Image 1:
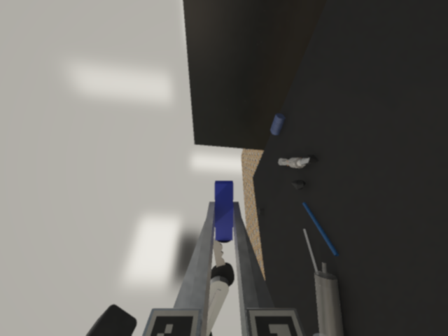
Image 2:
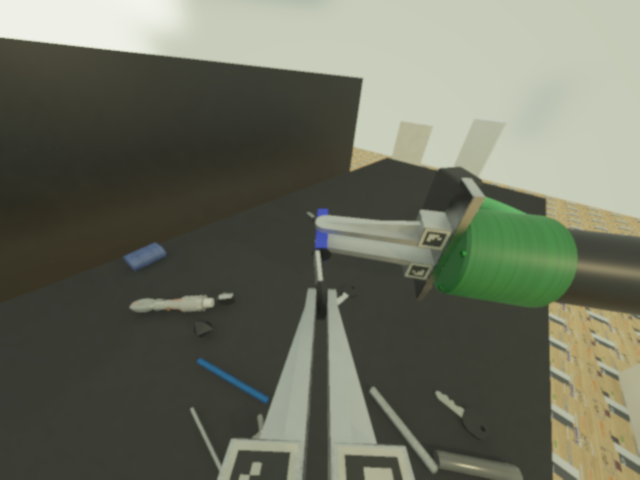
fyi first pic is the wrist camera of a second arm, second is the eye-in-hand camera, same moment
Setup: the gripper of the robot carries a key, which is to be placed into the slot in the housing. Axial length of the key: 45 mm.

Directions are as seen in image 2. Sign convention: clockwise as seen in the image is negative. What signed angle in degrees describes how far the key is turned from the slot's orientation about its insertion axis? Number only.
-12
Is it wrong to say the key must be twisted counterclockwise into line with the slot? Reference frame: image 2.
No
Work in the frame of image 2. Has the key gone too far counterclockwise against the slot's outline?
No
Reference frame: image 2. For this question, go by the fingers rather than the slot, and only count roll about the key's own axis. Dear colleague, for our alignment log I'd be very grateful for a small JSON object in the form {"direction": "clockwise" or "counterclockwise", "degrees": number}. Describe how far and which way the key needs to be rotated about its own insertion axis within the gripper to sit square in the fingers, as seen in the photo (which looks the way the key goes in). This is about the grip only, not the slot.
{"direction": "counterclockwise", "degrees": 13}
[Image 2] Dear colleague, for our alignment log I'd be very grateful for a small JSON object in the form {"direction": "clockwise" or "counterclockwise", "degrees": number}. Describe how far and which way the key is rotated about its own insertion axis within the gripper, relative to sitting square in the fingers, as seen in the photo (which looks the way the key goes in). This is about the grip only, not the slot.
{"direction": "clockwise", "degrees": 13}
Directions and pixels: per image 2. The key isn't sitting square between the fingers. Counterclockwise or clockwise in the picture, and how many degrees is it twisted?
Clockwise, 13°
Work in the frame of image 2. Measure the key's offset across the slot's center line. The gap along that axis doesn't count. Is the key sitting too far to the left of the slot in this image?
Yes
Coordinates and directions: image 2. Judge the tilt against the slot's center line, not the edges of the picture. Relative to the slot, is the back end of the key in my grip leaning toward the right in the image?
Yes
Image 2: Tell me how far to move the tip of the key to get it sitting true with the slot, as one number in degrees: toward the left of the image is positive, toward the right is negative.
-7°
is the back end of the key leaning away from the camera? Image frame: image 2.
yes
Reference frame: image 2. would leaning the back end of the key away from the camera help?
no
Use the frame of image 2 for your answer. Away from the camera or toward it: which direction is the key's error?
Toward the camera.
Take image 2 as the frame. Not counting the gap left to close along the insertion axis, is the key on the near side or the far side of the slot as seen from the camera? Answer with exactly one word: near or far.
near
